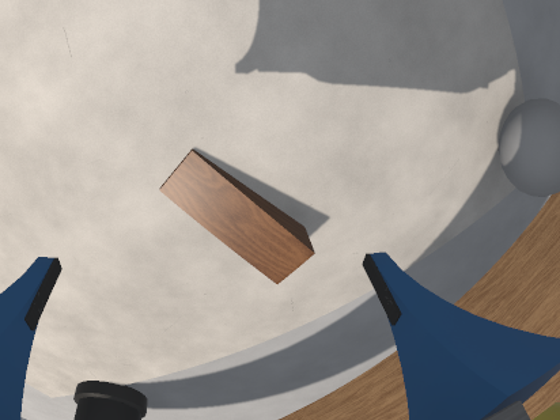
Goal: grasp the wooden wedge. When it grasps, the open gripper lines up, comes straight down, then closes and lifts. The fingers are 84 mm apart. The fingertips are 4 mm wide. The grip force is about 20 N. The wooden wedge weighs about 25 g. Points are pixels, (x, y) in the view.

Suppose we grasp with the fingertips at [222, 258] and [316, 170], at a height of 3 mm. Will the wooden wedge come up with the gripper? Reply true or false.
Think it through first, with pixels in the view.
Way in: clear.
The fingers overlap it by 17 mm from their tips.
Width at the pads: 32 mm
Once gripped, the pads press on it head-on.
Weight: about 25 g
Center of mass: [252, 227], 6 mm horizontally from the middle of where it's gripped
The pads can hold that.
Answer: true
